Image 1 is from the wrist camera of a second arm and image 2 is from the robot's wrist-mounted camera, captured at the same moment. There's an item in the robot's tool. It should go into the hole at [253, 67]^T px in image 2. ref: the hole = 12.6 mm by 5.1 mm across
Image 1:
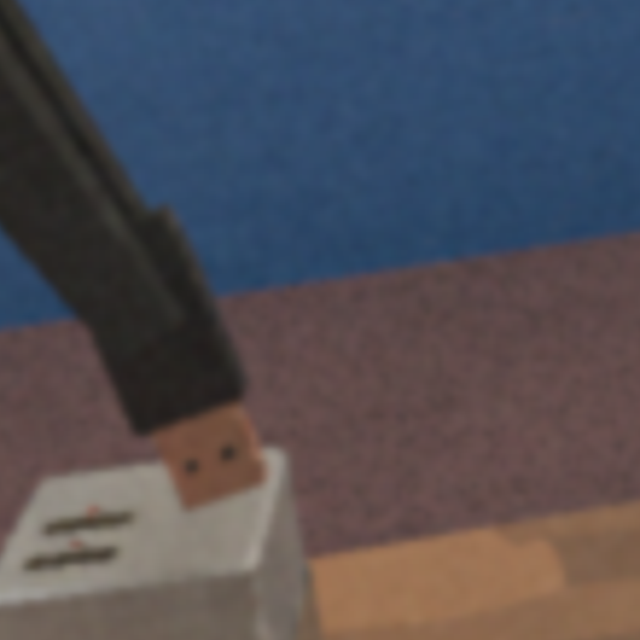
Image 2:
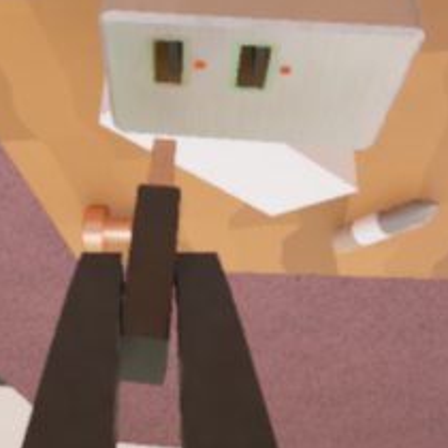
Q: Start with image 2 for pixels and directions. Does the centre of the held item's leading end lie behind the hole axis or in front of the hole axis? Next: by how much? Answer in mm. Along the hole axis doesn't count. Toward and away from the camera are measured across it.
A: Behind, 22.5 mm

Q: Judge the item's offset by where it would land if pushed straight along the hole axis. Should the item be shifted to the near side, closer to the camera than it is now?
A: Yes

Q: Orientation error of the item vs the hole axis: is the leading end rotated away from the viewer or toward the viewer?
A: Away

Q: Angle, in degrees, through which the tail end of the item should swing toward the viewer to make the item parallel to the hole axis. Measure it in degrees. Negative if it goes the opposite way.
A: -13

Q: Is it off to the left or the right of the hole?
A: left

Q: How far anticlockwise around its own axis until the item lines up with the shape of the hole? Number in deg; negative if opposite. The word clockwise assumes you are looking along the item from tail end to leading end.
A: 1
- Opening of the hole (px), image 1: [87, 523]
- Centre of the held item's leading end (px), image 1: [228, 493]
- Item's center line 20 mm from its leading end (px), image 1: [170, 357]
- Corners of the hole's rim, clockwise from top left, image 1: [47, 523], [134, 512], [129, 524], [40, 535]
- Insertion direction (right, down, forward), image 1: [0.17, 0.97, 0.17]
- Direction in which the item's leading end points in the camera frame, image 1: [0.38, 0.91, 0.15]
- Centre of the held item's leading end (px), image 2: [164, 158]
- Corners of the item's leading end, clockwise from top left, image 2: [153, 136], [177, 138], [174, 179], [151, 177]
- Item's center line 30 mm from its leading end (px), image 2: [148, 306]
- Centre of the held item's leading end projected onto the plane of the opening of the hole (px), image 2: [166, 129]
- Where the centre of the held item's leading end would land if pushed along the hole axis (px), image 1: [236, 538]

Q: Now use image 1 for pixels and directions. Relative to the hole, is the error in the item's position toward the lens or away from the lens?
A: Toward the lens

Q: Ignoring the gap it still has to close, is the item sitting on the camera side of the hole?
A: Yes
